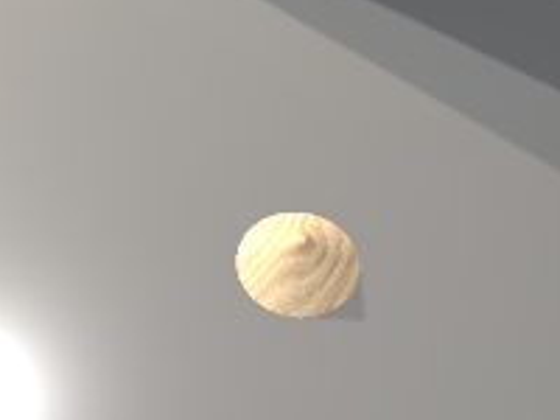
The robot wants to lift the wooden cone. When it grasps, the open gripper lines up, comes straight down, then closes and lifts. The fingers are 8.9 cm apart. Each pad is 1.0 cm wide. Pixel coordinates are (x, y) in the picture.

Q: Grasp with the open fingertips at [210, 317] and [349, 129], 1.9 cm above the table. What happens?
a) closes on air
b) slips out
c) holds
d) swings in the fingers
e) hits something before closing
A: a
